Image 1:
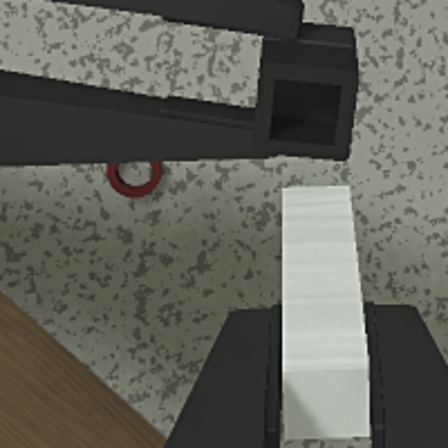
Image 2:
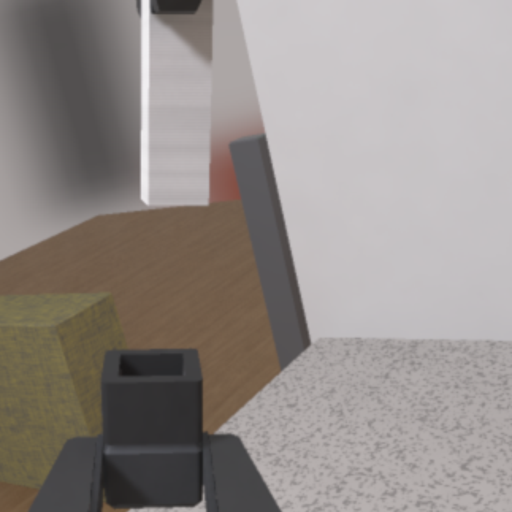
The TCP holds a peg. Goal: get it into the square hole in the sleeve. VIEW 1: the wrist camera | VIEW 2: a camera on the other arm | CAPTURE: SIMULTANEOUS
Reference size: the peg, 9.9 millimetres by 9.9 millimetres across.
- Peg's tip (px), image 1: (316, 215)
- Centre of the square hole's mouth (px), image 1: (305, 112)
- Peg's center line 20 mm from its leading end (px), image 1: (320, 292)
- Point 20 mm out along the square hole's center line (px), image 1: (304, 165)
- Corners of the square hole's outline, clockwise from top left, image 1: (275, 78), (342, 85), (334, 146), (269, 139)
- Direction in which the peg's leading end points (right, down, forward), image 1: [-0.05, -0.44, 0.90]
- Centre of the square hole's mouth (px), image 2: (151, 364)
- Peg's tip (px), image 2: (173, 201)
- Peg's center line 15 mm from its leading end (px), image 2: (175, 109)
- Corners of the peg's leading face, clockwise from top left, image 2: (141, 198), (197, 198), (208, 205), (148, 205)
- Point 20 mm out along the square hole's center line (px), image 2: (149, 251)
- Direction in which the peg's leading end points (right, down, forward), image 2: [-0.01, 0.97, 0.24]
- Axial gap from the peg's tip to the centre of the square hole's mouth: 28 mm
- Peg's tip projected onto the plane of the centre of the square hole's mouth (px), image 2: (175, 359)
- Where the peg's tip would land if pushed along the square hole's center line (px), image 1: (315, 136)
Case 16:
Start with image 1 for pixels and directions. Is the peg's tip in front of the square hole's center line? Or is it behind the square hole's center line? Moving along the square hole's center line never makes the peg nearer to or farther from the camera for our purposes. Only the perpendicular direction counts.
Behind
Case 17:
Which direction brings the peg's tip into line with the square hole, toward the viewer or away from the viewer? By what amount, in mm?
4 mm toward
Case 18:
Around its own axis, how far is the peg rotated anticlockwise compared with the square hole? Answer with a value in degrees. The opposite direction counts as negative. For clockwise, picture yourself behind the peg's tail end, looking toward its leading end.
+7.0
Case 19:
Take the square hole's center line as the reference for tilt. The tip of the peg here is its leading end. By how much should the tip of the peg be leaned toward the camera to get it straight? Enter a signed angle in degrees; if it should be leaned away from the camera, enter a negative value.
-1.6°
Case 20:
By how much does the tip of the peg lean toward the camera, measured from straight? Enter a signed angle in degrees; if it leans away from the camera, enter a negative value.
1.6°
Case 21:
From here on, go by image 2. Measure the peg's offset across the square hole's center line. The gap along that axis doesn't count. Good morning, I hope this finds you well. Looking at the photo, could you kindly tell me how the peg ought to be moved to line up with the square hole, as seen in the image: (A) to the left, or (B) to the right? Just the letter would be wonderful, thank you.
A
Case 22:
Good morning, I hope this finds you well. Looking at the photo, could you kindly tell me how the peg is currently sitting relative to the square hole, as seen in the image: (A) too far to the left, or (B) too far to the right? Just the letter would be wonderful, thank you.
B
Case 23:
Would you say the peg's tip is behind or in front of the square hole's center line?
Behind
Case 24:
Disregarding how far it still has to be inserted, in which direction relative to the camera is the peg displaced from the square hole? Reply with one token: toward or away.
away
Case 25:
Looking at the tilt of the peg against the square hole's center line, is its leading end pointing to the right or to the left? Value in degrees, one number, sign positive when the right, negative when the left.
-1.4
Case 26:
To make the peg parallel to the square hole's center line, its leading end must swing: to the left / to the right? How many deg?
1.4° right
